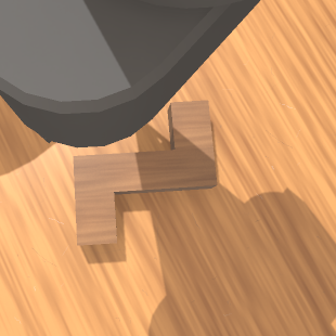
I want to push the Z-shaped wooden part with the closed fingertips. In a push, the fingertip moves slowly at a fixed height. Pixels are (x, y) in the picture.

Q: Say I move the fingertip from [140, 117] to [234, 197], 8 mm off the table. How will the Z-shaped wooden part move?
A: It slides, and turns clockwise by about 45° (seen from above).
